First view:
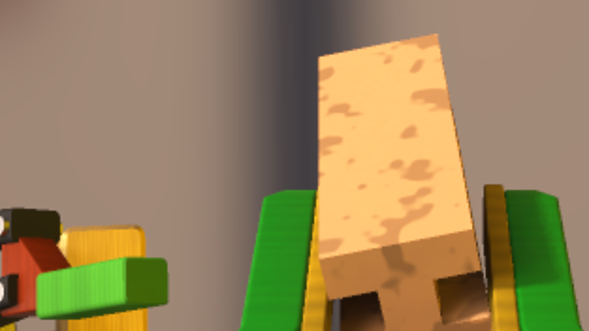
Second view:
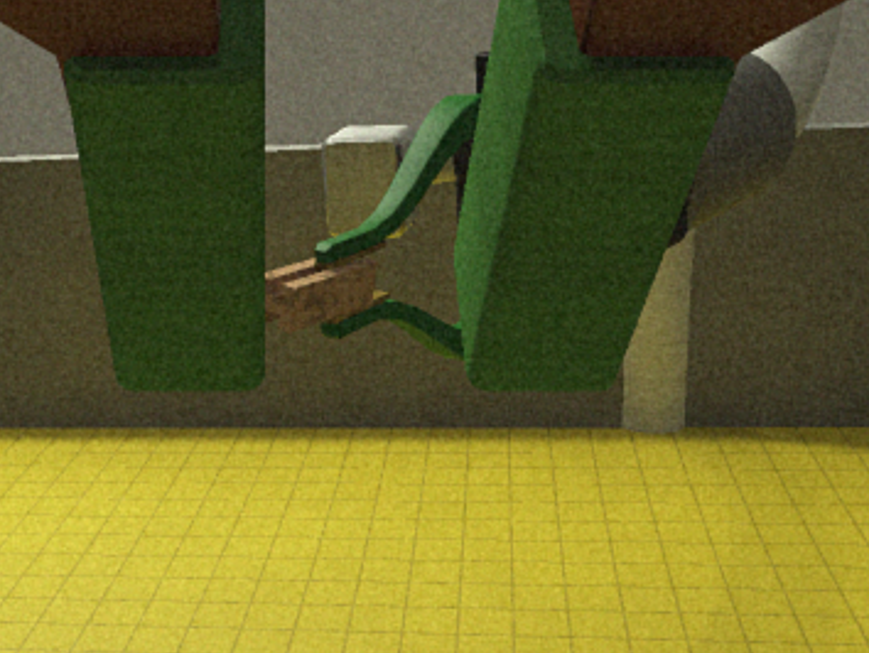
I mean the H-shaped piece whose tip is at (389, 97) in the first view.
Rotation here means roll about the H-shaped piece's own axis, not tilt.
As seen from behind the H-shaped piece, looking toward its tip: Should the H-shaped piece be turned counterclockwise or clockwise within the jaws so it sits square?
clockwise

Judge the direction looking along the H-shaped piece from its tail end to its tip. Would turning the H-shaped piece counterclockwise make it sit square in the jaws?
no

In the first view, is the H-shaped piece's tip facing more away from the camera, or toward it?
away

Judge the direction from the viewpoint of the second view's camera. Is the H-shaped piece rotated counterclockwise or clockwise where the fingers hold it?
clockwise
